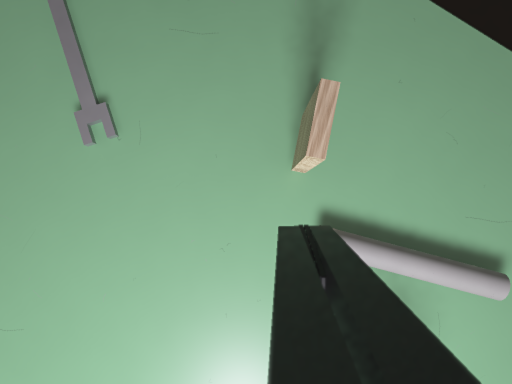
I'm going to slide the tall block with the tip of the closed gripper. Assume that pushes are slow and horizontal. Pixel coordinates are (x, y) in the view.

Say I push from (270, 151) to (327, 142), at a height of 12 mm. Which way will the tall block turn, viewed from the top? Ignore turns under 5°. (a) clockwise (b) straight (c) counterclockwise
c
